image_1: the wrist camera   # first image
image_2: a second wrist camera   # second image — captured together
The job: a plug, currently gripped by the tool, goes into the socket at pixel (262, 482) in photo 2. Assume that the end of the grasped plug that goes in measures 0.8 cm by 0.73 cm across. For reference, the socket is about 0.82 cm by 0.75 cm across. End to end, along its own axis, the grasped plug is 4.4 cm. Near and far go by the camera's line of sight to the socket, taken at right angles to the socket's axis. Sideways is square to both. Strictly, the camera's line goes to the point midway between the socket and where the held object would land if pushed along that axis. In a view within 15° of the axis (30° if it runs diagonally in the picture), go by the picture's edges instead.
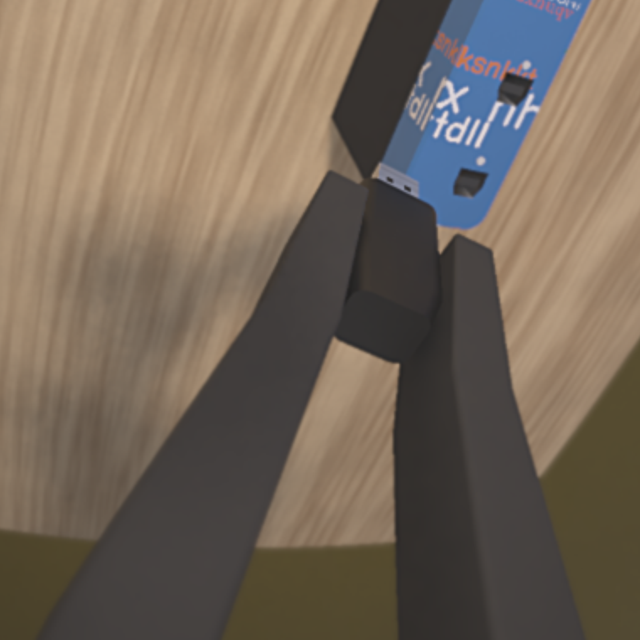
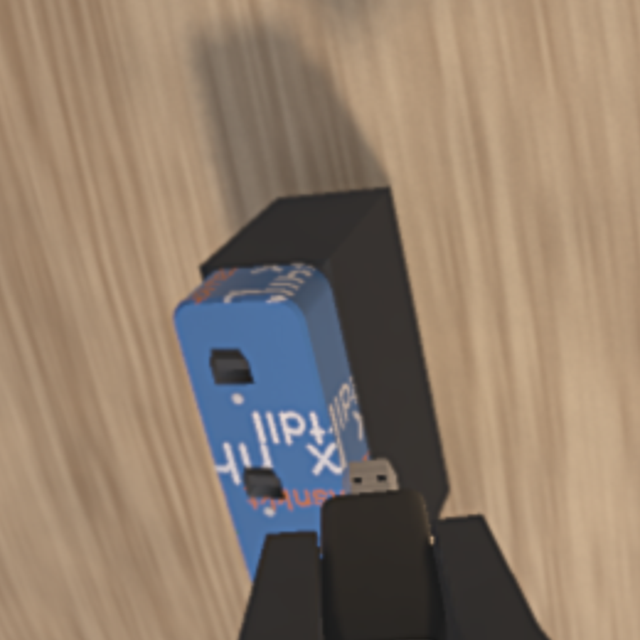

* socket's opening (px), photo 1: (513,90)
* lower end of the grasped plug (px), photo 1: (389,187)
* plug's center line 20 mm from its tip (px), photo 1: (386,240)
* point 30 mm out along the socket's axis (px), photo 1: (581,152)
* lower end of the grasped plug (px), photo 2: (369,479)
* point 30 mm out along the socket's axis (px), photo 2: (193,579)
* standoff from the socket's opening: 24 mm
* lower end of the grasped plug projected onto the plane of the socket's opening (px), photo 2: (411,400)
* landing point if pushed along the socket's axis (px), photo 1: (355,127)
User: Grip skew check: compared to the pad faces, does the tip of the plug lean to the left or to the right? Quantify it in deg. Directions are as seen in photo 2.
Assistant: 0°
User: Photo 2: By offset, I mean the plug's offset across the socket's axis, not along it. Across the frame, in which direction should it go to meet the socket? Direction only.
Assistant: left
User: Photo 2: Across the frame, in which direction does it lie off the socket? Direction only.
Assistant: right
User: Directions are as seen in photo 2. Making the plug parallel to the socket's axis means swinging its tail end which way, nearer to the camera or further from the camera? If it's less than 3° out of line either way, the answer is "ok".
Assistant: further
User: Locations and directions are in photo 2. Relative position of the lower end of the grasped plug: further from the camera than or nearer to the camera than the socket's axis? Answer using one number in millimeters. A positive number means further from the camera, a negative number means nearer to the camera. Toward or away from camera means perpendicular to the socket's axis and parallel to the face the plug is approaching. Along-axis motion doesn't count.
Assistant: -34
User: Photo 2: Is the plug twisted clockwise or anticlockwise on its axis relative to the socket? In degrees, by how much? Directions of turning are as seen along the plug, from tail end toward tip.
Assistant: 7° clockwise
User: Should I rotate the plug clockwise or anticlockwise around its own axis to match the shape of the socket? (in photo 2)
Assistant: anticlockwise
